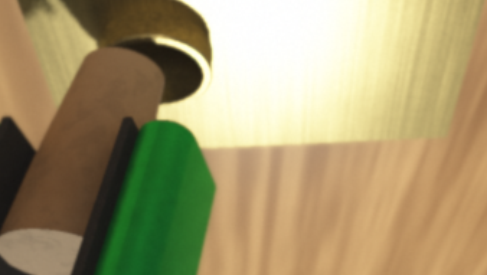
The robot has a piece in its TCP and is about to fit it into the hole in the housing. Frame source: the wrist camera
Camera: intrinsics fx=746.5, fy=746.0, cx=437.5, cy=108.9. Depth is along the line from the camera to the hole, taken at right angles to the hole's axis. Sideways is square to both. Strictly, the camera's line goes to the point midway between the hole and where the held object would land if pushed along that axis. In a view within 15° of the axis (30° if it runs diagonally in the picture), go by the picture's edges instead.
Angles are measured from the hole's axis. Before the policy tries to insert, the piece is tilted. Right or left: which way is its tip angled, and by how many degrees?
Right, 10 degrees
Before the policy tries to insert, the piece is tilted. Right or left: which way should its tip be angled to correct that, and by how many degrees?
Left, 10 degrees
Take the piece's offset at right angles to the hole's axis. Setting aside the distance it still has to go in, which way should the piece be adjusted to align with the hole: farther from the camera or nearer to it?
Farther
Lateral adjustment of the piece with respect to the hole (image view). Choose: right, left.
Right
